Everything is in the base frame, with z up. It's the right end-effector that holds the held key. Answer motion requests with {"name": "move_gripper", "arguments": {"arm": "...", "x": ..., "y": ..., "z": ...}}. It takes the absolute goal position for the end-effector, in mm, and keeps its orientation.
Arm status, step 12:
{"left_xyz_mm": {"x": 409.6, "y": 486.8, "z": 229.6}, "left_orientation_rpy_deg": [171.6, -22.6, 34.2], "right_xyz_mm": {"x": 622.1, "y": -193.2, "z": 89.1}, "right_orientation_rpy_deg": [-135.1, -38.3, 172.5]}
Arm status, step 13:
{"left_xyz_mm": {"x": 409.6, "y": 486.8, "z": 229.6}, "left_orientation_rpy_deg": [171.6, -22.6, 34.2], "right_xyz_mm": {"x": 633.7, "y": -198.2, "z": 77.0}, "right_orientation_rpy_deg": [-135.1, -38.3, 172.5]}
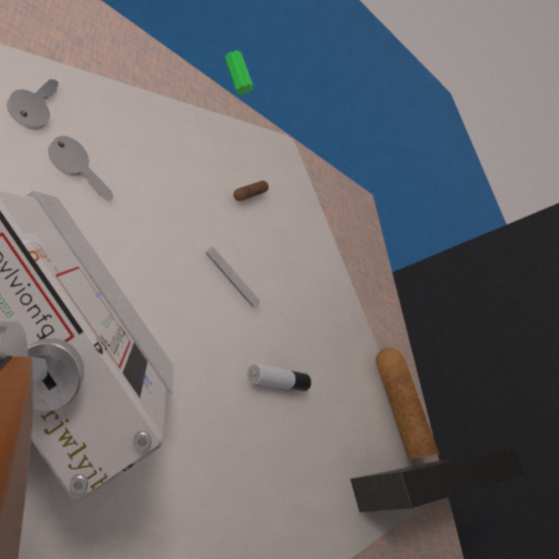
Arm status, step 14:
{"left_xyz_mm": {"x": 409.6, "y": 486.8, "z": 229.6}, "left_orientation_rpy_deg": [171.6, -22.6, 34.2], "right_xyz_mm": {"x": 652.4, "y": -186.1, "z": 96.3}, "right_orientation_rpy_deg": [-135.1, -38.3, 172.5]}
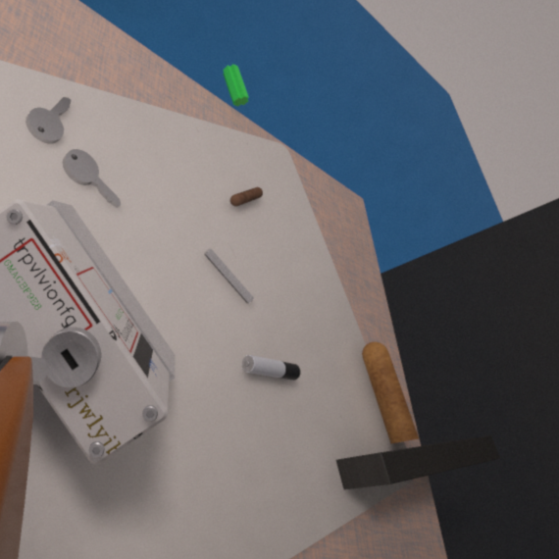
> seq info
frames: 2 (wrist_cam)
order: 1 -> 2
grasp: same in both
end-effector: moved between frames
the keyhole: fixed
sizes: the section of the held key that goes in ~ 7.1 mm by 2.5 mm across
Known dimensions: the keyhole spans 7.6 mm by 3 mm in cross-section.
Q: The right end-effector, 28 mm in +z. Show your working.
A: Now at {"x": 652.4, "y": -186.1, "z": 96.3}
Move by {"x": 0.0, "y": 0.0, "z": 28.0}
x: 652.4 + 0.0 = 652.4
y: -186.1 + 0.0 = -186.1
z: 96.3 + 28.0 = 124.3
Answer: {"name": "move_gripper", "arguments": {"arm": "right", "x": 652.4, "y": -186.1, "z": 124.3}}
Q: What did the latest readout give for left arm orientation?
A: [171.6, -22.6, 34.2]
